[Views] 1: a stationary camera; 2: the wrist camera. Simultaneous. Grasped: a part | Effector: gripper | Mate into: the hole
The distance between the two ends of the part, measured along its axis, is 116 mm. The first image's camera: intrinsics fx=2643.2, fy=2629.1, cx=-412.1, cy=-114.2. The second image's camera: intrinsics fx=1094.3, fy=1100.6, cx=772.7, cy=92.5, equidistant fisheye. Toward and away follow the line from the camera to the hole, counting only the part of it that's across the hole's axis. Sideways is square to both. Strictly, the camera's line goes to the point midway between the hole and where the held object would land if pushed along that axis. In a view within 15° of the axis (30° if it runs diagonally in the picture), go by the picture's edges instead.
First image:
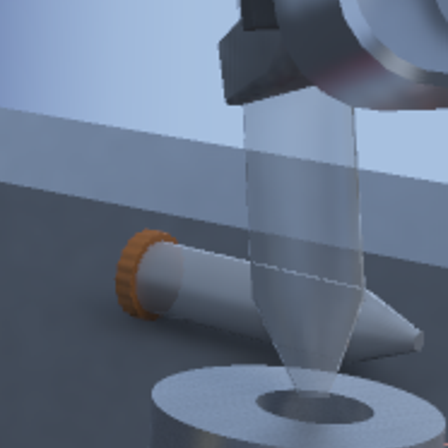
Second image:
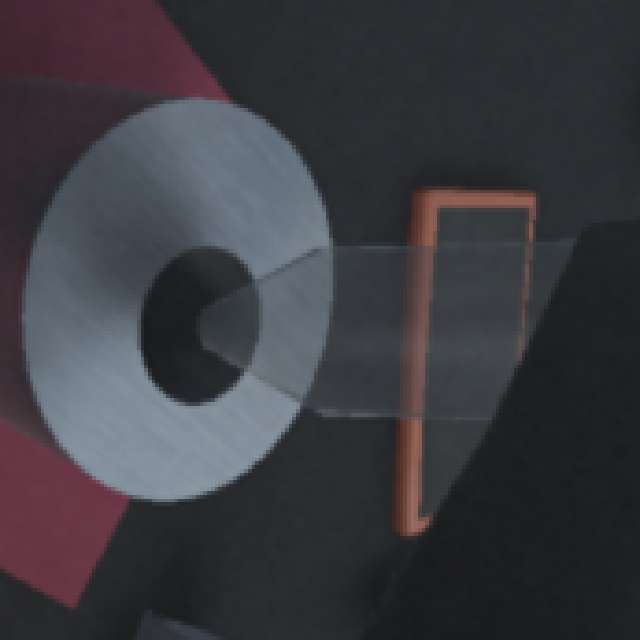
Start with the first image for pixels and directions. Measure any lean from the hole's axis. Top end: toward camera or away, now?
away
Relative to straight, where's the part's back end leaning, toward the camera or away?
It's leaning away from the camera.
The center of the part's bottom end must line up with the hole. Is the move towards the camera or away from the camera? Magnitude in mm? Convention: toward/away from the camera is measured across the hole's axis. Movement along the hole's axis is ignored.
0 mm
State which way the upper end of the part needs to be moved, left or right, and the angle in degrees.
Right, 6 degrees
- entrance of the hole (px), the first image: (314, 406)
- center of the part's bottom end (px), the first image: (313, 397)
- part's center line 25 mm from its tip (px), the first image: (308, 295)
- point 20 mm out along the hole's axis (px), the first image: (319, 327)
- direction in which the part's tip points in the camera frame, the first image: [0.00, 0.98, -0.20]
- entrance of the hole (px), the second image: (202, 326)
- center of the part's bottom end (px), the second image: (208, 327)
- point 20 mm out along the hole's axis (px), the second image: (277, 351)
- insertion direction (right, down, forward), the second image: [-0.92, -0.07, 0.38]
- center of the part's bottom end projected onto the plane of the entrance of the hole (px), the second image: (200, 325)
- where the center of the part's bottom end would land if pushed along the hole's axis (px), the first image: (313, 407)
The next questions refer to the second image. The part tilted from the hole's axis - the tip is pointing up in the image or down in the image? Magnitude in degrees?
13 degrees down
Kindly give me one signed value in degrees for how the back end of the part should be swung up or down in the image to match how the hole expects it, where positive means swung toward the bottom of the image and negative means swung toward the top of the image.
+13°
